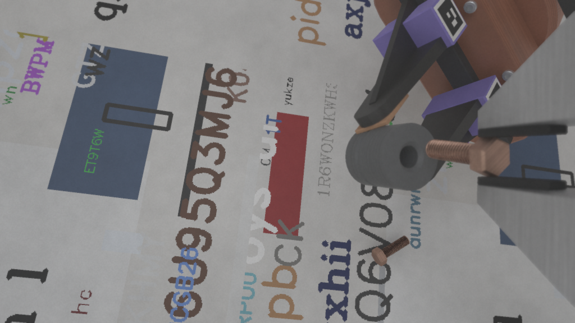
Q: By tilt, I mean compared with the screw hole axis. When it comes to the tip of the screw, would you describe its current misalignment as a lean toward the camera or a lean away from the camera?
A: Away
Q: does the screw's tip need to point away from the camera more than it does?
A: no
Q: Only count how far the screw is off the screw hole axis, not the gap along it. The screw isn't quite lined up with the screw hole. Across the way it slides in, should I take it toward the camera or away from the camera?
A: toward
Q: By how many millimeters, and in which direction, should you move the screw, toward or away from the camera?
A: 3.6 mm toward the camera
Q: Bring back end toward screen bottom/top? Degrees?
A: Toward screen top, 6°
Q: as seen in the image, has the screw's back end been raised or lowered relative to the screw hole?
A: it's been lowered.
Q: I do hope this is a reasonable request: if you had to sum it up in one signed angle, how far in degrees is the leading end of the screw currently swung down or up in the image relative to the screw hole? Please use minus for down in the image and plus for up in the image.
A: +6°
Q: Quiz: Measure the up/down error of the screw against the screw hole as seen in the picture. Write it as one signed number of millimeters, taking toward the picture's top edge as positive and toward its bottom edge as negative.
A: +2.5 mm
